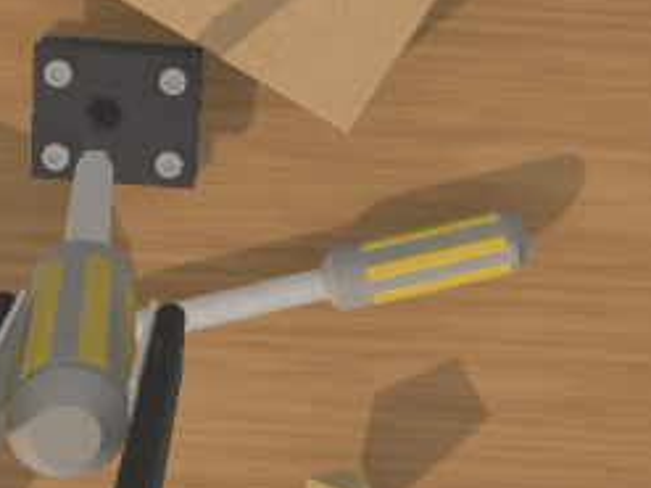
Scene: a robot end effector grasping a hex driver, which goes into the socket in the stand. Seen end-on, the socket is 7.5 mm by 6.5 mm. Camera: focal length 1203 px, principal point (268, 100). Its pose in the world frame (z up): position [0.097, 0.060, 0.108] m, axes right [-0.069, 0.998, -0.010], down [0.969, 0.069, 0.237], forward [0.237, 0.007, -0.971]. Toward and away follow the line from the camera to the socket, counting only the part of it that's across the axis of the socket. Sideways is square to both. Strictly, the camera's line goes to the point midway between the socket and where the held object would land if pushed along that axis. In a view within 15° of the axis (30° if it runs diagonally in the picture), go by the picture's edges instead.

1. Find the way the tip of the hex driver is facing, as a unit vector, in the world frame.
[0.00, -0.12, -0.99]
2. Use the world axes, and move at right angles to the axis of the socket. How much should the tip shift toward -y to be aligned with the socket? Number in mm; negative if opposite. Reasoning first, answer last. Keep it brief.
Move to the right ≈ -3.1 mm, along [0.43, 0.90, 0.00]
Move away from the viewer ≈ -1.0 mm, along [0.90, -0.43, 0.00]
y: -3.1 × 0.9 + -1.0 × -0.43 = -2.4 mm
Answer: 2.4
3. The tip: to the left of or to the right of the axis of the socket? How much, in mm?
3.1 mm right
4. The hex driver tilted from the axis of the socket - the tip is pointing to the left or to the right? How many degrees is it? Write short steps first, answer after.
Tip at (94, 165)
50 mm back along its center line: (84, 264)
If it were straight, that would be at (44, 262)
The difference has a component of 36.1 px to the right
At about 6.73 px/mm, that's 36.1 / 6.73 = 5.4 mm
Its back end leans asin(5.4 / 50) = 6° that way, so its tip points to the left
Answer: 6° left
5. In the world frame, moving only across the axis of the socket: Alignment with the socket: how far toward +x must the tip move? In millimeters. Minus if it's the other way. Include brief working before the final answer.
Move to the right ≈ -3.1 mm, along [0.43, 0.90, 0.00]
Move away from the viewer ≈ -1.0 mm, along [0.90, -0.43, 0.00]
x: -3.1 × 0.43 + -1.0 × 0.9 = -2.2 mm
Answer: -2.2
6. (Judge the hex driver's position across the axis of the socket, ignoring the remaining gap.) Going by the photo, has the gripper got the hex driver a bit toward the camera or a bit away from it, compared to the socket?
A bit away from the camera, 1.0 mm.
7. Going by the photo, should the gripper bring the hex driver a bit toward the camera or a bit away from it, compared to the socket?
A bit toward the camera, 1.0 mm.
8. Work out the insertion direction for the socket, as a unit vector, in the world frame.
[0.00, 0.00, -1.00]
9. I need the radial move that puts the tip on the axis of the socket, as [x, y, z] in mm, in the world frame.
[-2.2, -2.4, 0.0]
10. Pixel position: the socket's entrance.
(104, 114)
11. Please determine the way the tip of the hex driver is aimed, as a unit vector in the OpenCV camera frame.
[-0.11, -0.24, 0.96]
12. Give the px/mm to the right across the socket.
4.7
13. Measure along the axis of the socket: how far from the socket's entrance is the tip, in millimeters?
29.5 mm
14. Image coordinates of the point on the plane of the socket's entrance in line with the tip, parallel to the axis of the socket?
(115, 125)
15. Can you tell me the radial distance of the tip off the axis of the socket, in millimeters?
3.3
